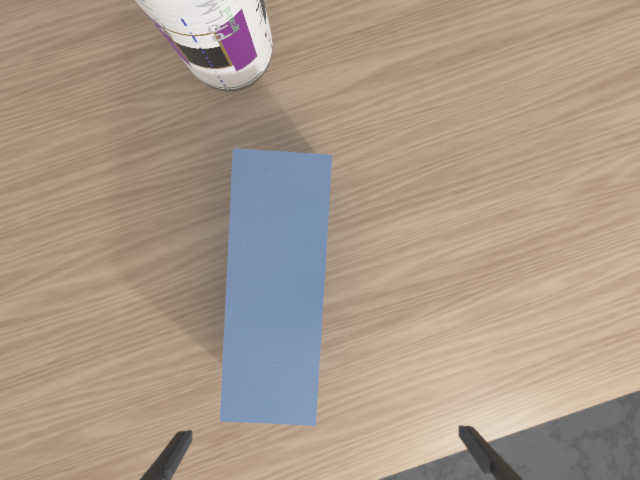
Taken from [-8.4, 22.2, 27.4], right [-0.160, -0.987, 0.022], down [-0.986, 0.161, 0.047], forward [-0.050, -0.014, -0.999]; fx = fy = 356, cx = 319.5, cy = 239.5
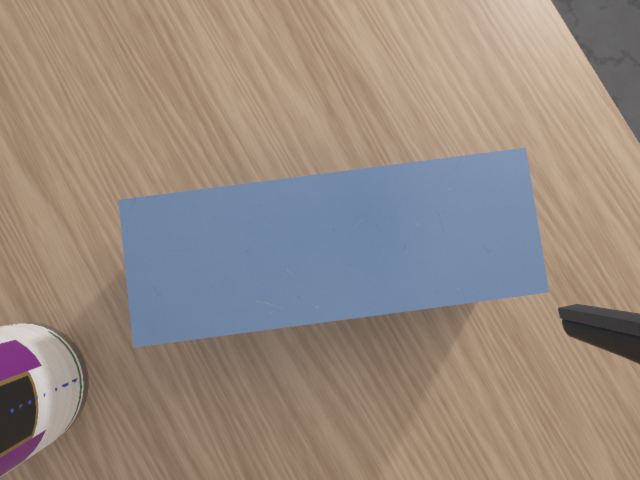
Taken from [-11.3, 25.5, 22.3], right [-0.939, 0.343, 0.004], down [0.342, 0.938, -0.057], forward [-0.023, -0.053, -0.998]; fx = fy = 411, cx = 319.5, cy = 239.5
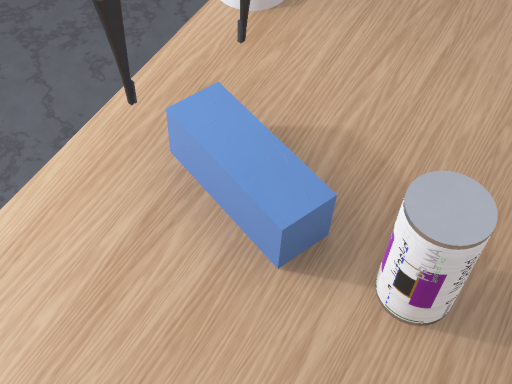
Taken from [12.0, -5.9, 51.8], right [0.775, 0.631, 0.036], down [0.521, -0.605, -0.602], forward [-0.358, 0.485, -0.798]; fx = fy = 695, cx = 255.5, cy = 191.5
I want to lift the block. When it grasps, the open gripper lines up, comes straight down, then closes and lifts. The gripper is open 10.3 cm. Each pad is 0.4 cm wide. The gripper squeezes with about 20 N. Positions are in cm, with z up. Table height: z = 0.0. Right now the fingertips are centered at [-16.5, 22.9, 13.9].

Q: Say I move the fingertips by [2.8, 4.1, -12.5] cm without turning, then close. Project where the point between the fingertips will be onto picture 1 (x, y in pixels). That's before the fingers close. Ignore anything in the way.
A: [258, 306]

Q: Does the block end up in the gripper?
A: Yes.

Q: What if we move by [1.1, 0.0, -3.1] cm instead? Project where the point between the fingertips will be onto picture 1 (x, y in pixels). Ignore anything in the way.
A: [319, 371]

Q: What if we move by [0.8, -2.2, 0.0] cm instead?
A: [378, 402]

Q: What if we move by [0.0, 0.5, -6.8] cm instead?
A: [313, 364]

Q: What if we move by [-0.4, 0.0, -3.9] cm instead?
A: [324, 395]

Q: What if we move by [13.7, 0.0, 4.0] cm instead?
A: [247, 12]

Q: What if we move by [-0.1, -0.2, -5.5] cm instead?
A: [326, 374]
